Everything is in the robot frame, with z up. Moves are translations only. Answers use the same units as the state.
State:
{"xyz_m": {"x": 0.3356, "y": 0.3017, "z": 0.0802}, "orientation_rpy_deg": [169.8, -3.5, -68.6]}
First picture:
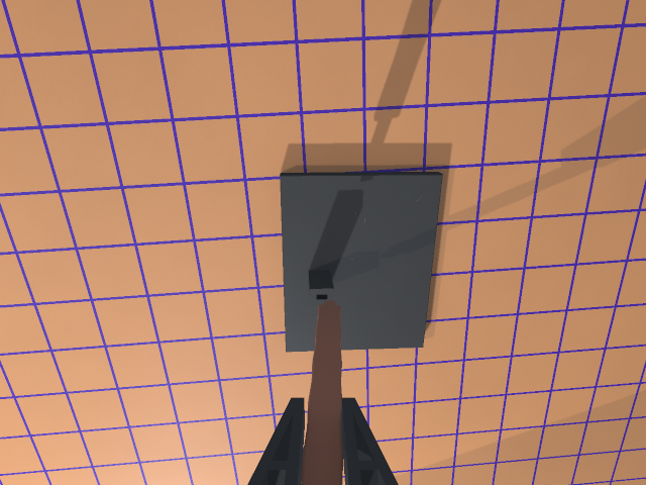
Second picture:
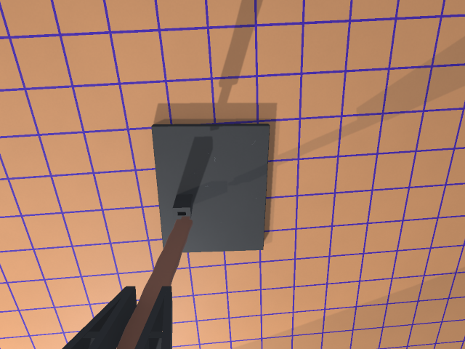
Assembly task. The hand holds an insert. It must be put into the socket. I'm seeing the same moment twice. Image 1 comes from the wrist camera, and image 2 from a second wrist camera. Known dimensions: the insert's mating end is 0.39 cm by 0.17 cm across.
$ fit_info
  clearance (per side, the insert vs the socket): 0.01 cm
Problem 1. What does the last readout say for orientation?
[169.8, -3.5, -68.6]
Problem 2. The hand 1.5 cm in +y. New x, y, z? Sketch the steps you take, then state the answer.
Now at {"x": 0.3356, "y": 0.3017, "z": 0.0802}
Move by {"x": 0.0000, "y": 0.0150, "z": 0.0000}
x: 0.3356 + 0.0000 = 0.3356
y: 0.3017 + 0.0150 = 0.3167
z: 0.0802 + 0.0000 = 0.0802
So: {"x": 0.3356, "y": 0.3167, "z": 0.0802}
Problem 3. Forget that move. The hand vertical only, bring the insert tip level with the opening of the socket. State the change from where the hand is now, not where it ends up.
{"x": 0.0000, "y": 0.0000, "z": -0.0037}
